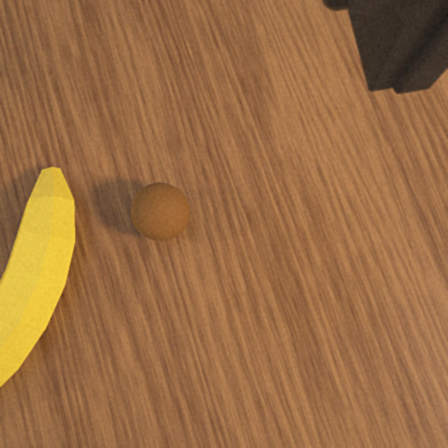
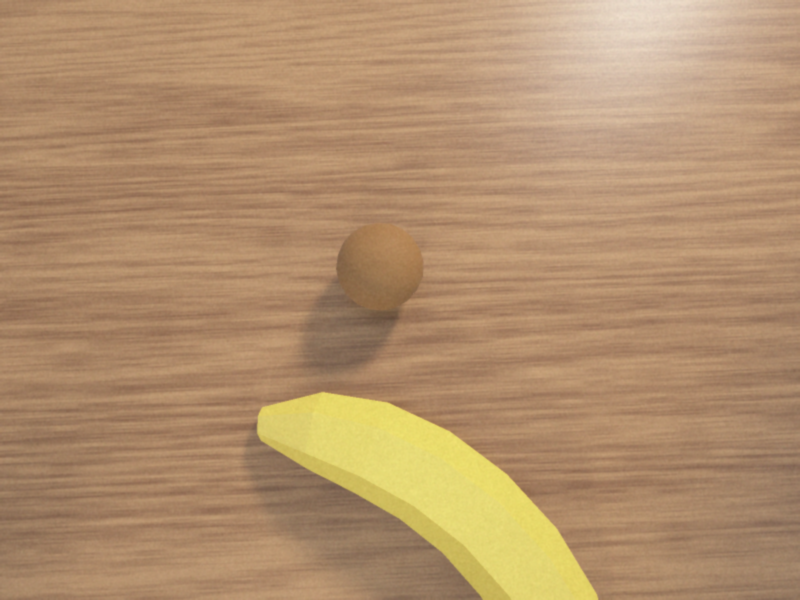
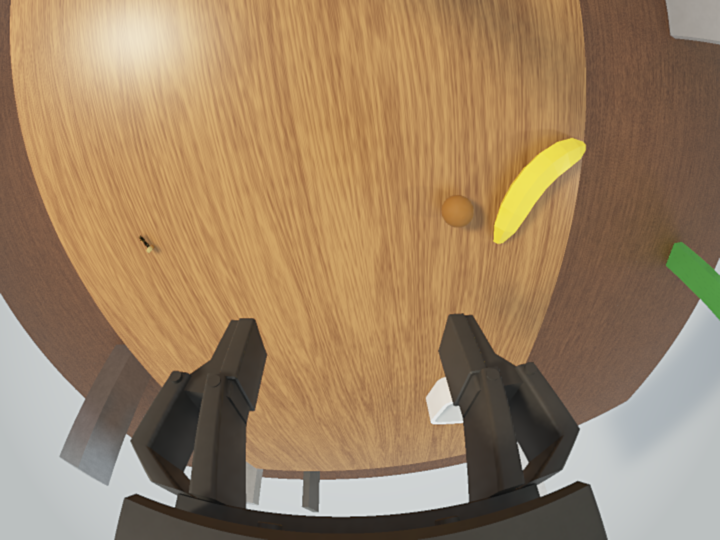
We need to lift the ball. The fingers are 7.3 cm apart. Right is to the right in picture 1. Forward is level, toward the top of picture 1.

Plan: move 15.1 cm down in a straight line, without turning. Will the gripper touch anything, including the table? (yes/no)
no
